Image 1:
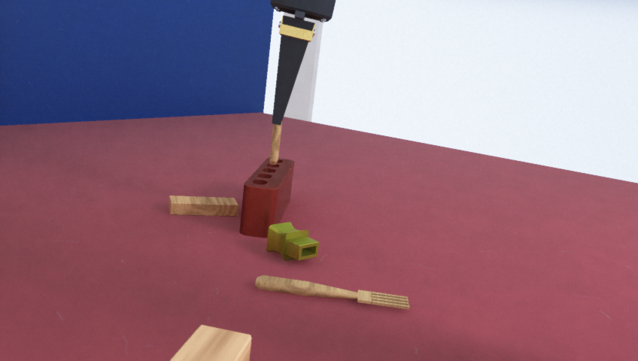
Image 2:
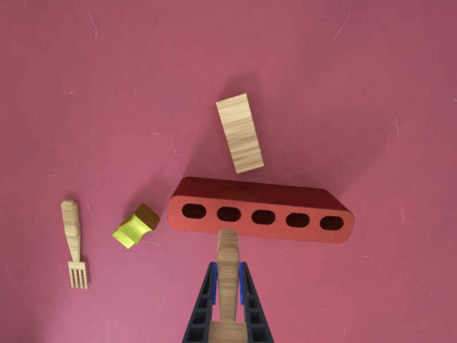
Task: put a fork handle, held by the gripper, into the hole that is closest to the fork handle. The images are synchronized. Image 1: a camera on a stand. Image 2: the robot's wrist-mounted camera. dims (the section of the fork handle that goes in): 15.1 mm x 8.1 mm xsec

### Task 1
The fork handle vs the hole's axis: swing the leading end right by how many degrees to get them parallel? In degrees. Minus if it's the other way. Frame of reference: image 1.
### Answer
0
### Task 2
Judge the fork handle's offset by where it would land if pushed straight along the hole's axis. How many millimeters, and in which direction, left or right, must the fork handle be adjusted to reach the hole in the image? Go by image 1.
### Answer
7.4 mm, left
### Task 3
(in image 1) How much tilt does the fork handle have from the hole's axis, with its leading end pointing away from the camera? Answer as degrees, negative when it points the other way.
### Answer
0
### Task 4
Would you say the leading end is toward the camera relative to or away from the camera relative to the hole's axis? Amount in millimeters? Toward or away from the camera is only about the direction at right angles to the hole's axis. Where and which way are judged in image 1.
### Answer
toward, 0.9 mm
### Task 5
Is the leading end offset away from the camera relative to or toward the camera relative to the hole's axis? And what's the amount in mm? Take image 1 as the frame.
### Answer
toward, 0.9 mm
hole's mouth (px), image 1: (264, 176)
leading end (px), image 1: (273, 163)
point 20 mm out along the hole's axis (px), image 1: (266, 156)
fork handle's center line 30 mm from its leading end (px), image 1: (276, 134)
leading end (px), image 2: (228, 231)
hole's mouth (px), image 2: (229, 214)
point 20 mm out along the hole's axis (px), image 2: (229, 227)
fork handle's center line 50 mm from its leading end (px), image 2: (228, 279)
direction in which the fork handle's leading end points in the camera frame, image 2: [0.00, -0.30, 0.95]
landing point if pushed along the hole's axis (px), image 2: (228, 222)
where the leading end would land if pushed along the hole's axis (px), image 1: (272, 176)
